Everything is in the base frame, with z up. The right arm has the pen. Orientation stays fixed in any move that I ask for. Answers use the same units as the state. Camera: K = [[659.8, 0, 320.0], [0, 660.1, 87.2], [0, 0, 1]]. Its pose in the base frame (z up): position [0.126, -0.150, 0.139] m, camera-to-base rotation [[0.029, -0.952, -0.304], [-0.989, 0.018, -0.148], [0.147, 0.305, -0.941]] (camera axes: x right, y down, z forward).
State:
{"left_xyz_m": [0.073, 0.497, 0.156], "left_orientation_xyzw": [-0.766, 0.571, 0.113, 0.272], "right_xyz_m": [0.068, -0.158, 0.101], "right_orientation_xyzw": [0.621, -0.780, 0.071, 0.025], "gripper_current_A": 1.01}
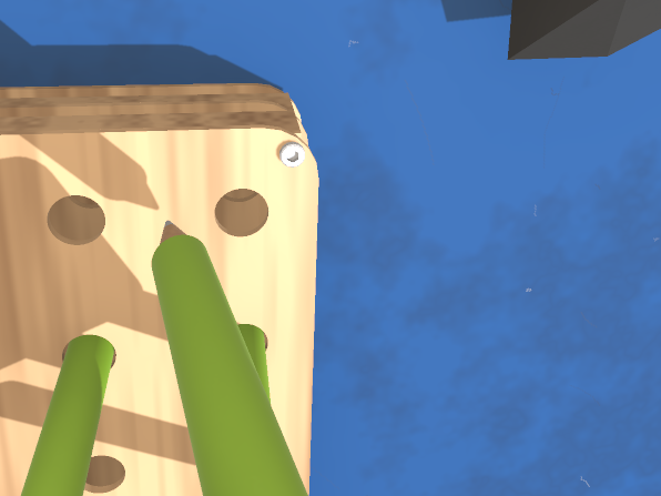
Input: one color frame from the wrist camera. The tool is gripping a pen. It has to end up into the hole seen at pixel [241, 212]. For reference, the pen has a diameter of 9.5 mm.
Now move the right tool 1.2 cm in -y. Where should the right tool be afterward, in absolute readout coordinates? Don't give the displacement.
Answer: [0.068, -0.170, 0.101]
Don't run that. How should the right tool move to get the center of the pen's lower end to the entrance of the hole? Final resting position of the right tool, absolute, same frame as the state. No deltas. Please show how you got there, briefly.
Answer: Now at [0.068, -0.158, 0.101]
Move by [-0.001, -0.014, -0.004]
x: 0.068 - 0.001 = 0.067
y: -0.158 - 0.014 = -0.172
z: 0.101 - 0.004 = 0.097
Answer: [0.067, -0.172, 0.097]
